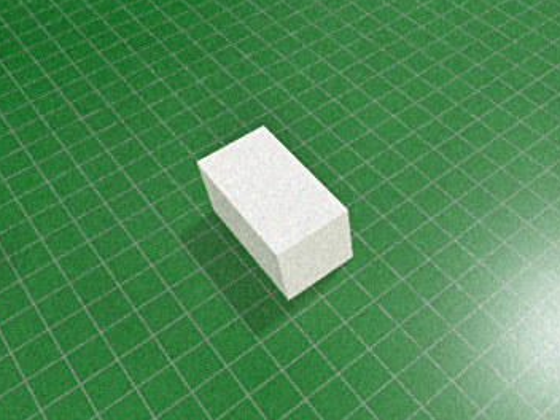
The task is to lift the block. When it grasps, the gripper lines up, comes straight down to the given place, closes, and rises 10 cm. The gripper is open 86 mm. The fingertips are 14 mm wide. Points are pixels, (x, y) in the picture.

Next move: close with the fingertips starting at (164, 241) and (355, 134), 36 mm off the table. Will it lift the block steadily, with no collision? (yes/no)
no
